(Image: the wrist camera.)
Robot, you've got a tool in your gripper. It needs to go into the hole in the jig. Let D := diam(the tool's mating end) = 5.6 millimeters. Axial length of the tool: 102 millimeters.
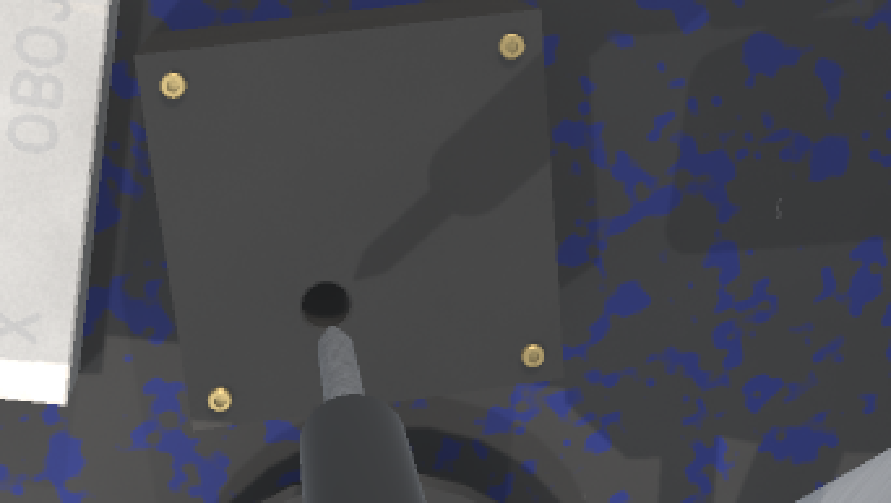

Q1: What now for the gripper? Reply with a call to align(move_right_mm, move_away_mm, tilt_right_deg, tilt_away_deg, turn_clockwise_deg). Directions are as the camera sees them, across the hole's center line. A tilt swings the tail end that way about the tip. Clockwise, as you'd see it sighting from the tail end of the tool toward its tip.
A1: align(-0.2, 0.5, 0, 1, 0)
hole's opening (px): (326, 306)
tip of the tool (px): (331, 327)
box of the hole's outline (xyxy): [302, 284, 350, 328]
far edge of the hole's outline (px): (330, 328)
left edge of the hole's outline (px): (302, 310)
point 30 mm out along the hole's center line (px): (339, 379)
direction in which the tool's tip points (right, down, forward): [-0.11, -0.23, 0.97]
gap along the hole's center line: 0.0110 m
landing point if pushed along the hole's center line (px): (327, 303)
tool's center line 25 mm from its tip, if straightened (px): (343, 394)
